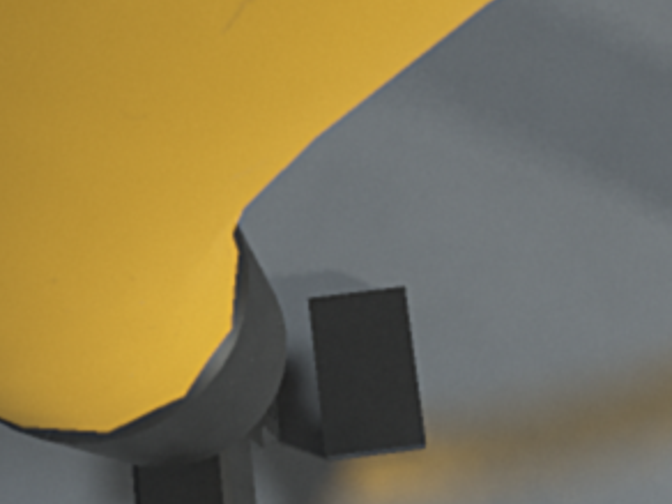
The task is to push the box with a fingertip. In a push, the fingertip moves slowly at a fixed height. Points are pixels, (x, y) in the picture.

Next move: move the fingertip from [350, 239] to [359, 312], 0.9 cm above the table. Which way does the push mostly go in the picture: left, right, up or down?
down

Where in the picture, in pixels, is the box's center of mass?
[367, 374]

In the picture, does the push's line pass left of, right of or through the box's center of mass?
Through it

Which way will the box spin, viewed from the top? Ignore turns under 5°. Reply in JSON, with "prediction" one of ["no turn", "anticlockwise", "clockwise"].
{"prediction": "no turn"}
